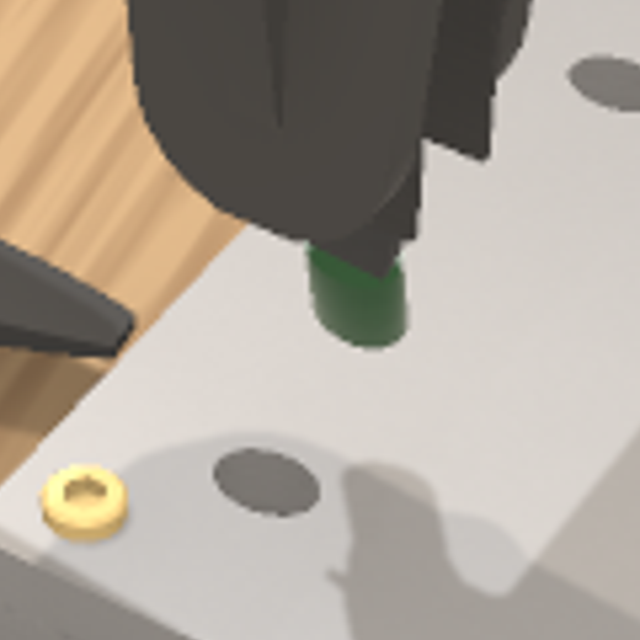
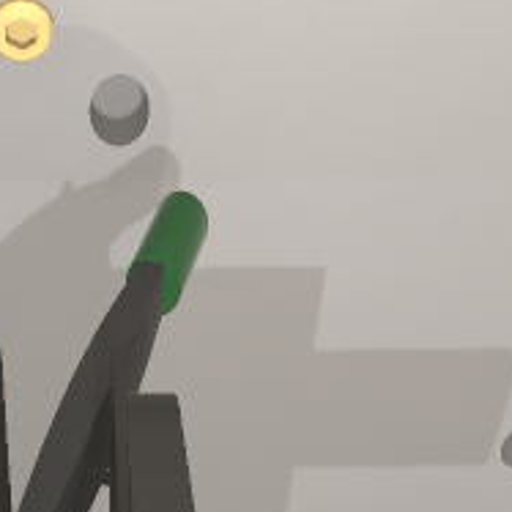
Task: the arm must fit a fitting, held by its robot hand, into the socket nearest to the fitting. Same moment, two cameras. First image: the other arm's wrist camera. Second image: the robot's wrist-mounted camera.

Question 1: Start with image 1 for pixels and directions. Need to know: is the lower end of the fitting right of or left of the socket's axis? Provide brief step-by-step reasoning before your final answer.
Tip at (360, 314), socket at (267, 482)
Gap along the axis ≈ 12.1 mm
Pushed straight in, it lands at (352, 456)
Its miss has a component of 84.2 px right
Scale that way ≈ 16.03 px/mm
Offset = 84.2 / 16.03 = 5.3 mm
=> Right

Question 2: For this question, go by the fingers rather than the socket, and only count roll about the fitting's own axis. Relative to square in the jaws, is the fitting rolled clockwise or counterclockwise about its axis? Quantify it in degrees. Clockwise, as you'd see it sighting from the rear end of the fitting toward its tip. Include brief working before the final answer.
Across its tip, its midline runs from (316, 292) to (404, 336)
Square in the fingers, that would run from (317, 291) to (404, 337)
So it's rolled about 1° counterclockwise
=> Counterclockwise, 1°

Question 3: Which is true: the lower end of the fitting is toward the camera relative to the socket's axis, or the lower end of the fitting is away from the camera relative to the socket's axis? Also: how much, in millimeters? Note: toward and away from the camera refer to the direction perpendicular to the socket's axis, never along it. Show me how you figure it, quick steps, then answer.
Image 1: tip at (360, 314), socket at (267, 482)
Image 2: tip at (183, 219), socket at (119, 110)
Let g be the gap along the axis, d the offset away from image 1's camera, and s the offset to the right in image 1
s ≈ 5.3 mm
In image 1 it looks 10.4 mm out along the axis: 0.71 g + 0.71 d - 0.01 s = 10.4
In image 2 it looks 4.6 mm across the axis (right is positive): 0.91 d + 0.42 s = 4.6
Solving: g = 12.1 mm, d = 2.6 mm
=> Away, 2.6 mm

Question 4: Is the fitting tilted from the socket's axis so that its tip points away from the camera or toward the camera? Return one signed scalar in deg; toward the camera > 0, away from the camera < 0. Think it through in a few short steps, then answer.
If it were straight, the fitting would be seen about 47° from end-on
It's seen about 27° from end-on
Its rear end leans 47 - 27 = 20° toward the camera, so its tip points away from the camera
=> -20
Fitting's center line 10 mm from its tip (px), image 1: (351, 237)
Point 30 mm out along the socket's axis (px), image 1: (280, 113)
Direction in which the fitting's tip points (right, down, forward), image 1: [0.06, 0.41, 0.91]
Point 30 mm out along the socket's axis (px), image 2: (134, 328)
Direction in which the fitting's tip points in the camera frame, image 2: [0.34, -0.69, 0.64]
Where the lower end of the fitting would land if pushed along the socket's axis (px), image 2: (173, 143)
